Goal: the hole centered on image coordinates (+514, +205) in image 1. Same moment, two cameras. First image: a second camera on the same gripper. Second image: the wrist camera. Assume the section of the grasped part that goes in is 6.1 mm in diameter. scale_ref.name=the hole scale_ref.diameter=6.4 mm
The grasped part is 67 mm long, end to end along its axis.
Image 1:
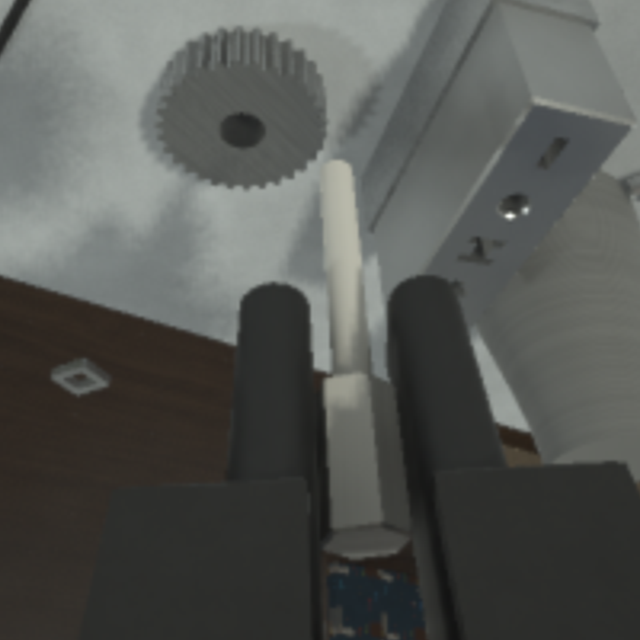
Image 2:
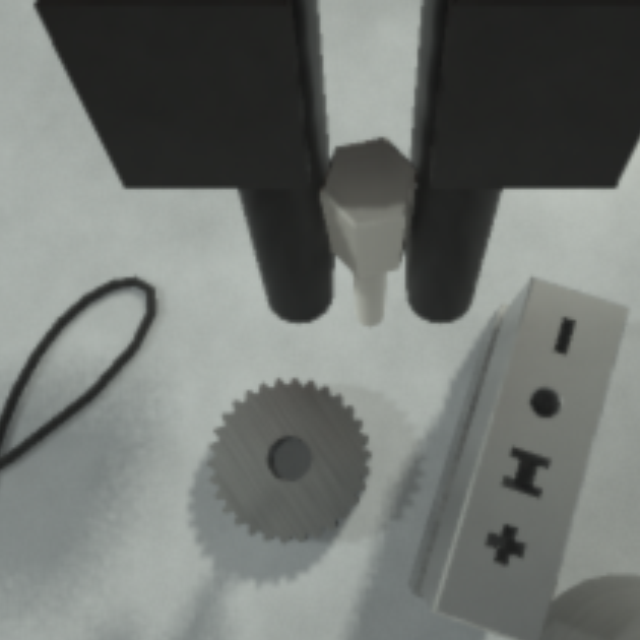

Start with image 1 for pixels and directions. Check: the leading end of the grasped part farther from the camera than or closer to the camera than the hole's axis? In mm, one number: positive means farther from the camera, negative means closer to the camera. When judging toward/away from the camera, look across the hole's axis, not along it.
-26.3
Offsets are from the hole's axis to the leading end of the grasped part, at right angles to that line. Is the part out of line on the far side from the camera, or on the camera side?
On the camera side, 26.3 mm.
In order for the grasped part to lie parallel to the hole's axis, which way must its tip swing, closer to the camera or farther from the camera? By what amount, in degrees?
0 deg
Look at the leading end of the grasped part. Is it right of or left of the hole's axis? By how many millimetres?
Left, 33.1 mm
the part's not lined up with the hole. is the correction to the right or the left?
to the right
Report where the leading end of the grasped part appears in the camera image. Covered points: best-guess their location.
[335, 172]
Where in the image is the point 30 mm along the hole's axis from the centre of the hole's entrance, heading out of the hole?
[549, 324]
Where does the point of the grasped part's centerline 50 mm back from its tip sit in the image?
[356, 418]
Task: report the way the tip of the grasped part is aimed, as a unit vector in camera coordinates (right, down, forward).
[-0.05, -0.74, 0.67]
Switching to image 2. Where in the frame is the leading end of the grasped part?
[370, 313]
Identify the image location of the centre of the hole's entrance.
[545, 402]
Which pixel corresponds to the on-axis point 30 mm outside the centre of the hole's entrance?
[587, 383]
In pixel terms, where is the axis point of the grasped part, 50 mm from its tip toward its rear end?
[370, 230]
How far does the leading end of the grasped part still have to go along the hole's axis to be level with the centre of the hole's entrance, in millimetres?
6.1 mm
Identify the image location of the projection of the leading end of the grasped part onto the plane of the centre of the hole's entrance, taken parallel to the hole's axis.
[370, 319]
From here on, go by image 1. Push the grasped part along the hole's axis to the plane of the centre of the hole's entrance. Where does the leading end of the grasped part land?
[334, 149]
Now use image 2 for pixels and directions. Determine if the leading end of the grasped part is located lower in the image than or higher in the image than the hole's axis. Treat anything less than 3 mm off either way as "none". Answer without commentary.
Higher
